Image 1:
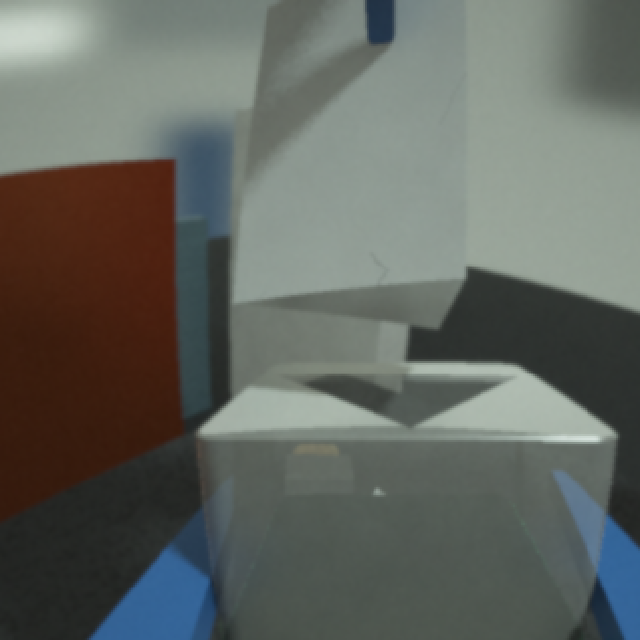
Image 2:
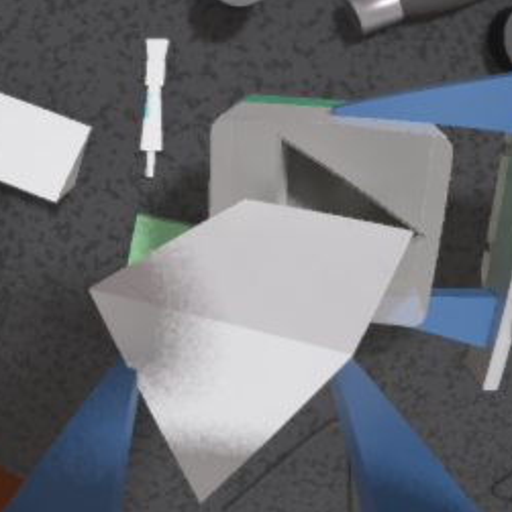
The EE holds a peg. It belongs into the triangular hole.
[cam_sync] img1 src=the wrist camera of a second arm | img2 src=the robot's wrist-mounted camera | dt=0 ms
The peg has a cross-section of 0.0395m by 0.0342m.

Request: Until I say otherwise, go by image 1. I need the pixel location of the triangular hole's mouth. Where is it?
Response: [401, 387]
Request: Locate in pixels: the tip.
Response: [375, 305]
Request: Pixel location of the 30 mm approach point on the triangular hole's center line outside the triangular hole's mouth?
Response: [402, 198]
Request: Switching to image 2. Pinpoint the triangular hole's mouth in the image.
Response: [324, 226]
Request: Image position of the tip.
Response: [321, 261]
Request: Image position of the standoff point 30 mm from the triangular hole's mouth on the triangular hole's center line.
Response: [320, 273]
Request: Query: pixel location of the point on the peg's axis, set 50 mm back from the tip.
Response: [234, 357]
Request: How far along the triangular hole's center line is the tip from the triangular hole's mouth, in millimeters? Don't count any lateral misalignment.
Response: 13.1 mm
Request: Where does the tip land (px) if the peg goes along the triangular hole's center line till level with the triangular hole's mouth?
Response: [323, 241]
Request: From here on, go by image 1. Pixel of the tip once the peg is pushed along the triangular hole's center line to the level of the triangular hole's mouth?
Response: [375, 387]
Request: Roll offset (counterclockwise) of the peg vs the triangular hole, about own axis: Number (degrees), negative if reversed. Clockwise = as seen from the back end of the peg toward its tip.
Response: +29
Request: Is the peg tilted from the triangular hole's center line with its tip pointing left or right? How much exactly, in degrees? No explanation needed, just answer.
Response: Left, 2 degrees
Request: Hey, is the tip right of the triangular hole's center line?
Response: No
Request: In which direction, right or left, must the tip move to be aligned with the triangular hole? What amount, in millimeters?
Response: Right, 4.2 mm
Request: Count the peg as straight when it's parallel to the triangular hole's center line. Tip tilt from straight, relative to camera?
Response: 14° toward the camera.
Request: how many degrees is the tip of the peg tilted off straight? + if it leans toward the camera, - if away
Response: +14°
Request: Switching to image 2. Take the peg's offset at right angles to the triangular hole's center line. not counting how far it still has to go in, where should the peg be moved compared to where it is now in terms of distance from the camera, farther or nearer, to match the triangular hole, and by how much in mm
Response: nearer, 4.2 mm
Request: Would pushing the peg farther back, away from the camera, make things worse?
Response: Yes
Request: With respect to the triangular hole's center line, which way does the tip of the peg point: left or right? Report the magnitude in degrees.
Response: Right, 14 degrees
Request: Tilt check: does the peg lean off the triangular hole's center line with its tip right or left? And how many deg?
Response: Right, 14 degrees
